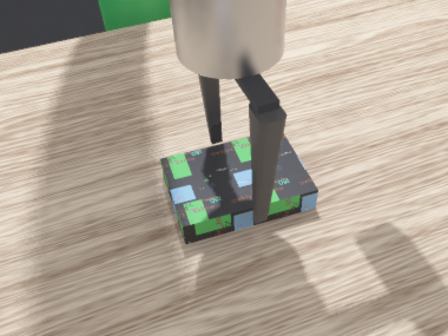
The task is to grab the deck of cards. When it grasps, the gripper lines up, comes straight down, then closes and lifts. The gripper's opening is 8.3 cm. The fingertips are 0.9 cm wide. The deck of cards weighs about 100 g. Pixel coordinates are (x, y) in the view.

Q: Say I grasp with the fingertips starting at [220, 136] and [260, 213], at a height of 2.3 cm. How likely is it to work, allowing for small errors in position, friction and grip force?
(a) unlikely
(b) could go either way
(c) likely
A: a
